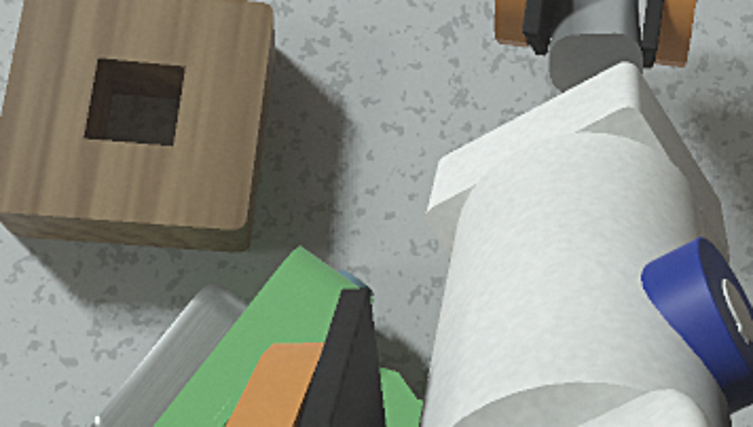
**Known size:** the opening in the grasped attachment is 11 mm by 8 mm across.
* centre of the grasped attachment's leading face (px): x=580, y=185
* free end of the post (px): x=596, y=65
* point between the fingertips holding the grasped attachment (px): x=573, y=398
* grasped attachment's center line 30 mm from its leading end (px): x=575, y=383
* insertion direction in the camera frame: [-0.02, -0.39, 0.92]
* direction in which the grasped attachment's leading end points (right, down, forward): [-0.02, -0.39, 0.92]
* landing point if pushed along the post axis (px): x=583, y=66
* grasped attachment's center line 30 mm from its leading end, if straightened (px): x=575, y=383
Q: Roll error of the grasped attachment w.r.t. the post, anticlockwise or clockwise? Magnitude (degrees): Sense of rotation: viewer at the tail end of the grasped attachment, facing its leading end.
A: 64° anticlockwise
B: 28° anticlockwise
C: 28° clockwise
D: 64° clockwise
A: B
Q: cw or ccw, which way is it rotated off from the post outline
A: ccw
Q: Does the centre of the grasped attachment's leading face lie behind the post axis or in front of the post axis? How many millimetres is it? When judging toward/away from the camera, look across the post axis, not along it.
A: behind, 0.2 mm
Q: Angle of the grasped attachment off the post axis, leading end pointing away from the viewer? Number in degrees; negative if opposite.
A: 0
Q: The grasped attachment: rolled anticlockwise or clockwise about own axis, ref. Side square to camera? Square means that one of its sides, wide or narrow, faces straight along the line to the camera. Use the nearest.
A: anticlockwise
